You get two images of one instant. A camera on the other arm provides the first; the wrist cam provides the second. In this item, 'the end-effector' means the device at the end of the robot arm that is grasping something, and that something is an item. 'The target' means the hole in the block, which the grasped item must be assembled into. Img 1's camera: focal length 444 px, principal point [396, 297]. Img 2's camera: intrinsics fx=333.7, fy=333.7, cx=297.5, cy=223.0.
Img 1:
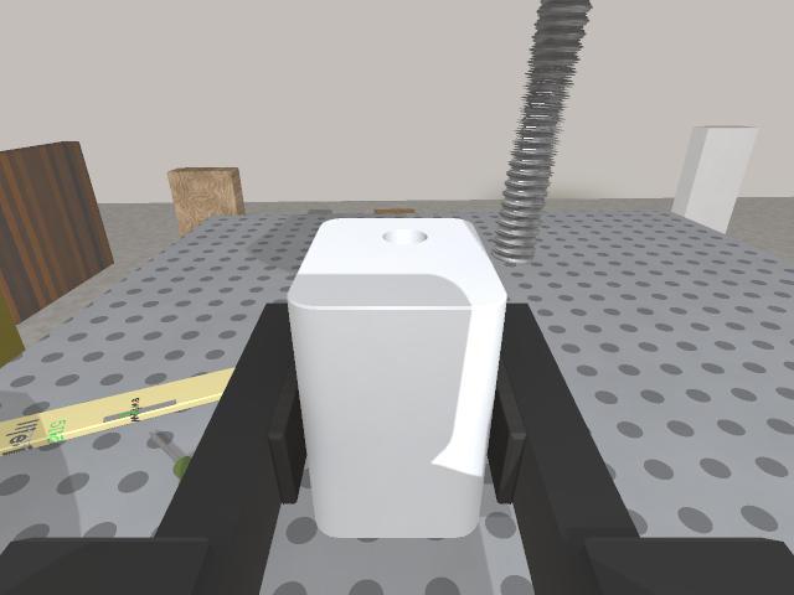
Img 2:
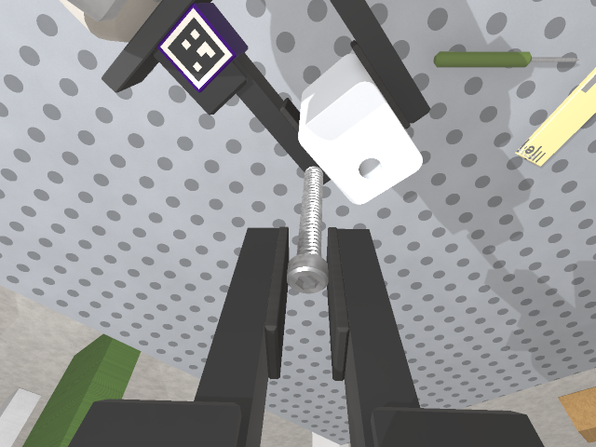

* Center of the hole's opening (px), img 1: [405, 236]
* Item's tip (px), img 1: [511, 257]
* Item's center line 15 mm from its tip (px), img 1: [535, 143]
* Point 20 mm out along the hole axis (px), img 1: [406, 98]
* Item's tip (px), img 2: [313, 173]
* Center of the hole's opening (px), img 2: [370, 168]
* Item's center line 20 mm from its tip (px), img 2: [311, 215]
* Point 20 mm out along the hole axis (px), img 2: [380, 203]
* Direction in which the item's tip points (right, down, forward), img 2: [0.07, -0.67, 0.74]
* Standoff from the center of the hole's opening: 0.4 mm
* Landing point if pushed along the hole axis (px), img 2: [313, 173]
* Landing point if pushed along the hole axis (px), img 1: [511, 260]

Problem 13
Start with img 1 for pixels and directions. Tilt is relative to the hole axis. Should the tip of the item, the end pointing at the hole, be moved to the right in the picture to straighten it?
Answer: Yes

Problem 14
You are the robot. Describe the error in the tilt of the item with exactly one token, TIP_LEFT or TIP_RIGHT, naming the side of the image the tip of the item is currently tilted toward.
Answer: TIP_LEFT

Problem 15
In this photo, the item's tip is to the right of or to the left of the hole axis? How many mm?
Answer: Right, 15.7 mm

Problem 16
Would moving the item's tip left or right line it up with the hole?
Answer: Left

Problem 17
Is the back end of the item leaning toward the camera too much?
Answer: No

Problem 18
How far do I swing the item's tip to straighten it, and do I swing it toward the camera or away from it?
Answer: 4°, away from the camera

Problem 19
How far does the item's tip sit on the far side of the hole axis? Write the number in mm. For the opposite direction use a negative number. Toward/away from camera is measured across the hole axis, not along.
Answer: -7.6

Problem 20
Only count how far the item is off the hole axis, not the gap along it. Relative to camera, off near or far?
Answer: Near
